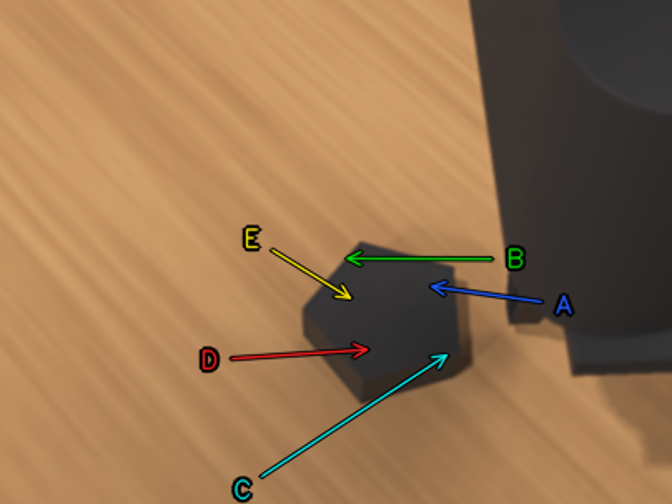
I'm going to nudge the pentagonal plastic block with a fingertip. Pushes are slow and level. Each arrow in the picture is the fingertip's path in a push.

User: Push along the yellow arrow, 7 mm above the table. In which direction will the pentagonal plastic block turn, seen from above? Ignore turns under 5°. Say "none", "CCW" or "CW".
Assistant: none
